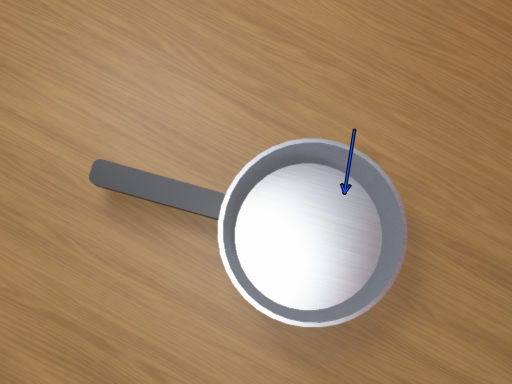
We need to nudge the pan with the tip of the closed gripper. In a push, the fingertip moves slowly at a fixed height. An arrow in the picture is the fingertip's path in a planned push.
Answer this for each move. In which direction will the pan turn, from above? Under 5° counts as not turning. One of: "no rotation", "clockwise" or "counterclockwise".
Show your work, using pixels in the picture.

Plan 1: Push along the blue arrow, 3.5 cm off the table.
Center of mass: (301, 232)
Path: (354, 130) to (344, 192)
Looking along the push, its line passes 3.0 cm left of the center of mass.
Pushing on the left turns it clockwise.
Answer: clockwise
